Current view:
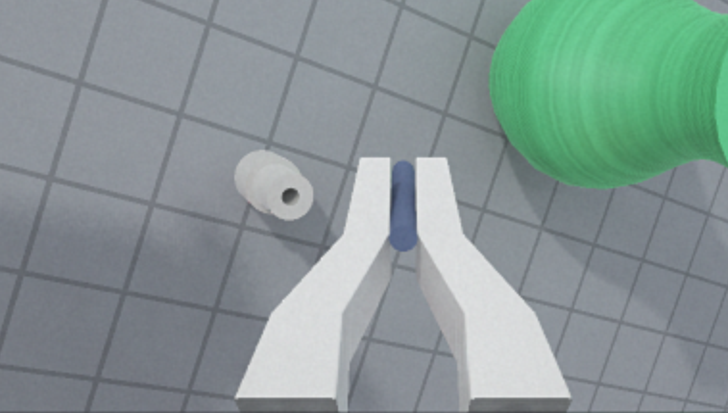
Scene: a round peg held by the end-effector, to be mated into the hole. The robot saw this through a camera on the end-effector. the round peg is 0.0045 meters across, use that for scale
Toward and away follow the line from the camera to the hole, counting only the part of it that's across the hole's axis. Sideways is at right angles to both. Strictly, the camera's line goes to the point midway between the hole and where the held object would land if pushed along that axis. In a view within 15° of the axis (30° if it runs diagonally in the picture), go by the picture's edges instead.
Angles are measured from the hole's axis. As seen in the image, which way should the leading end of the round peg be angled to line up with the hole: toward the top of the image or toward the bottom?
bottom
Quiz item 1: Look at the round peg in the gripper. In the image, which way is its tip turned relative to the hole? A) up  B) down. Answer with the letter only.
A
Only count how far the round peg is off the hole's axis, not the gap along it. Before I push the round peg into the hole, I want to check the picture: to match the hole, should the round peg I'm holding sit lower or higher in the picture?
lower
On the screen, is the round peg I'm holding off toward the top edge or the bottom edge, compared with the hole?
top
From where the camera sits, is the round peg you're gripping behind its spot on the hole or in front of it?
Behind
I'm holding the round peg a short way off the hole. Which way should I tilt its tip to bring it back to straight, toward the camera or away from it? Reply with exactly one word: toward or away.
toward
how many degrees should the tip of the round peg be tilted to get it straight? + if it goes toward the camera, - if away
+17°
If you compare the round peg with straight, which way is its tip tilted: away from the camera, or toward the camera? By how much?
Away from the camera, 17 degrees
